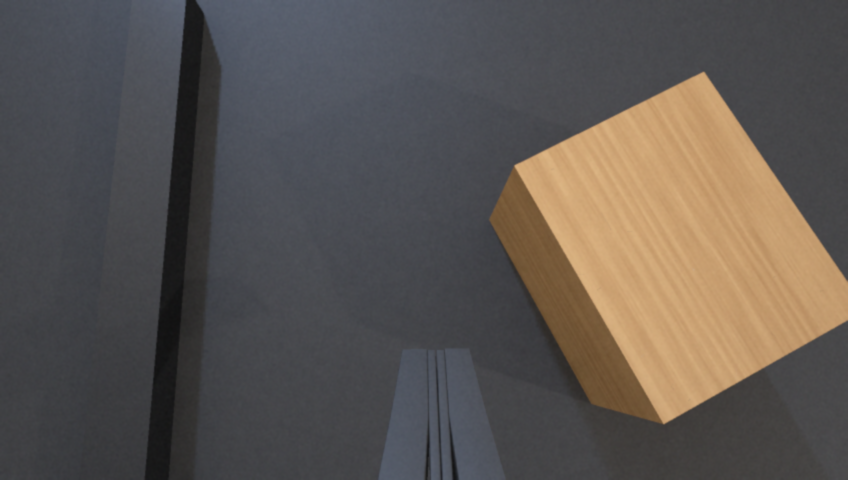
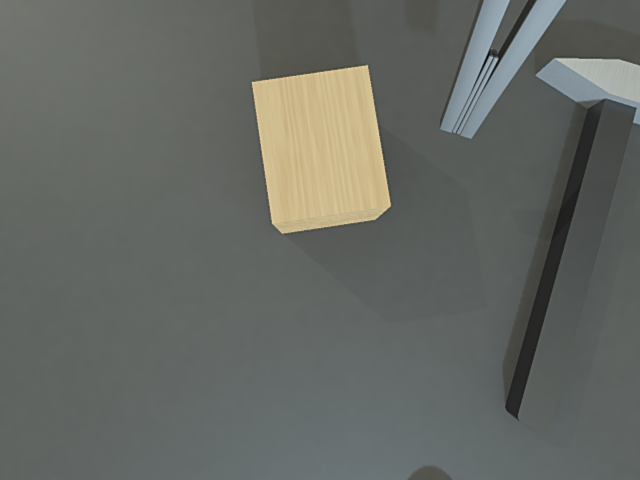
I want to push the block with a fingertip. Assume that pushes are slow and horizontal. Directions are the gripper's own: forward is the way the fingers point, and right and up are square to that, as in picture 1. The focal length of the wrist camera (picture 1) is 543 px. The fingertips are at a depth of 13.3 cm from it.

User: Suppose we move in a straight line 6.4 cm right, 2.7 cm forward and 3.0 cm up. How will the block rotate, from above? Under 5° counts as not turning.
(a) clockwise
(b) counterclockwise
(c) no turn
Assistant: a

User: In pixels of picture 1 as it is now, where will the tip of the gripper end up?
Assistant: (679, 202)
